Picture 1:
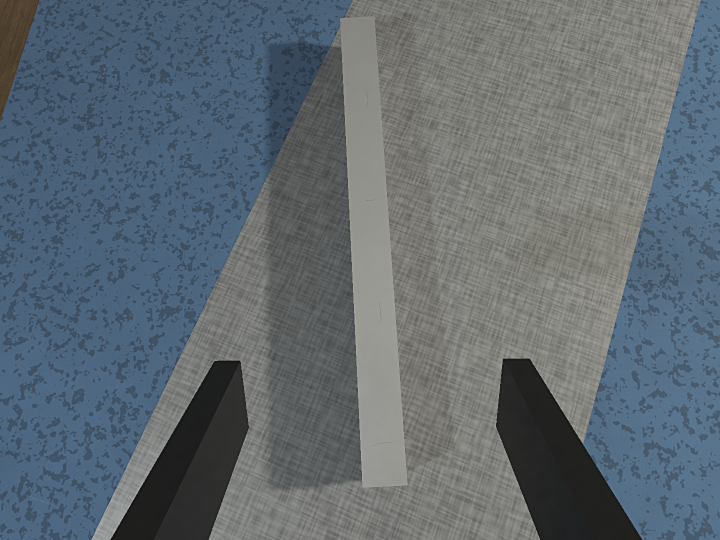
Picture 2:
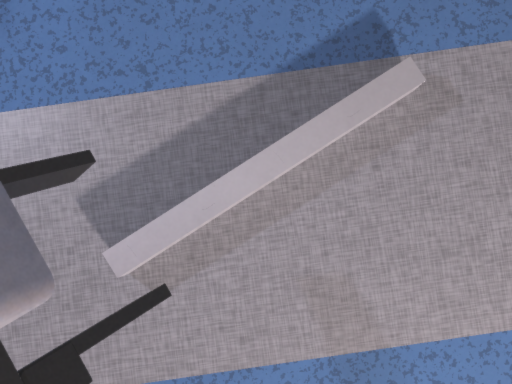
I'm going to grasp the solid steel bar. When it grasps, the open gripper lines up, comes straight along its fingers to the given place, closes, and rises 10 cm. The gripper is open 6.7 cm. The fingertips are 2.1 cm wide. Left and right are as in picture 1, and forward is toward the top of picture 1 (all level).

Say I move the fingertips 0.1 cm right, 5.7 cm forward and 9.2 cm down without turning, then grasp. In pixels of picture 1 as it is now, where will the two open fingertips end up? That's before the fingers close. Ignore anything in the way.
(304, 271) and (441, 269)

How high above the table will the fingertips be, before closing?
3.4 cm

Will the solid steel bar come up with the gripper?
No

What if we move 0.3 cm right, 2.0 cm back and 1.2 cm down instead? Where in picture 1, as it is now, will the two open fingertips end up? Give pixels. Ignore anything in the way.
(262, 465) and (501, 464)

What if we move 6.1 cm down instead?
(286, 391) and (456, 389)

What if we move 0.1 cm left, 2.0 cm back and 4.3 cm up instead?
(164, 513) and (569, 513)

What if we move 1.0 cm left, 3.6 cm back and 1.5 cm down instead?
(215, 522) and (455, 522)
